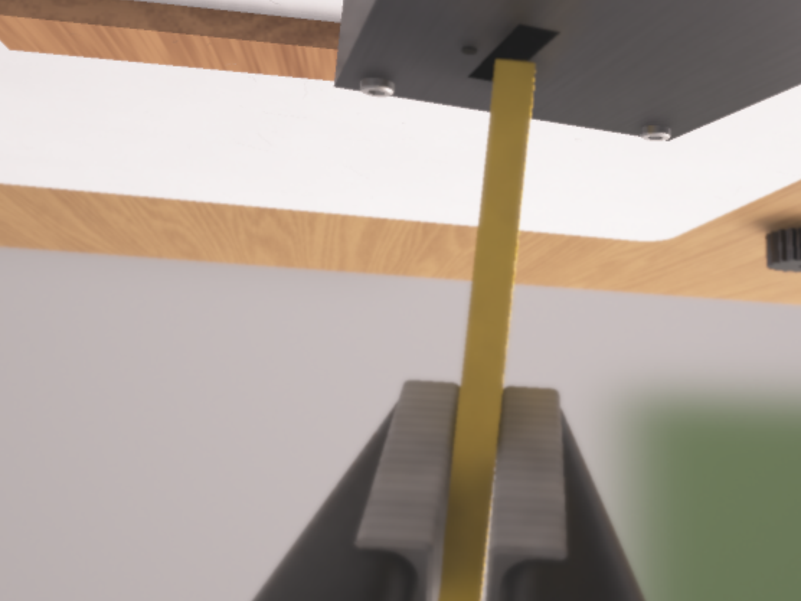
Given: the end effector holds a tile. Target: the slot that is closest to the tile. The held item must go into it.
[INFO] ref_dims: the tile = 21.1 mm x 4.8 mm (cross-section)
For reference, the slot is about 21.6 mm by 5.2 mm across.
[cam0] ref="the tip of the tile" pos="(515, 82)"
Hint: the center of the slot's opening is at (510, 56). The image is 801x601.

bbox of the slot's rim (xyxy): [466, 23, 561, 83]
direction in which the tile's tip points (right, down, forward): [0.10, -0.99, 0.12]
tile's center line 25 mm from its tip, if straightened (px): (503, 271)
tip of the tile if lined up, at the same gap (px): (508, 71)
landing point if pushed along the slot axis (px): (516, 67)

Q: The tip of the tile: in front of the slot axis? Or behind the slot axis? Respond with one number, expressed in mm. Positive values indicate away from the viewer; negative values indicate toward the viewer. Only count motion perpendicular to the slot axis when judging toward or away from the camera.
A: 4.0

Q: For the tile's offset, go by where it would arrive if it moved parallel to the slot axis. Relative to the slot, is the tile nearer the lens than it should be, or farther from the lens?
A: Farther

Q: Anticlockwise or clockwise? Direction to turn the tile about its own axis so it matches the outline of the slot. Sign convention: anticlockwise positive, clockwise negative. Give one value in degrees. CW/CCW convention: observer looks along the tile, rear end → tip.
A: -19.2

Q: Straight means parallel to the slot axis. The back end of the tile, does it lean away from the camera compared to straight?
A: Yes

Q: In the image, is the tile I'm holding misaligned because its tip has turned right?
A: Yes

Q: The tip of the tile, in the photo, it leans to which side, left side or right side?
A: right
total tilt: 4.5°
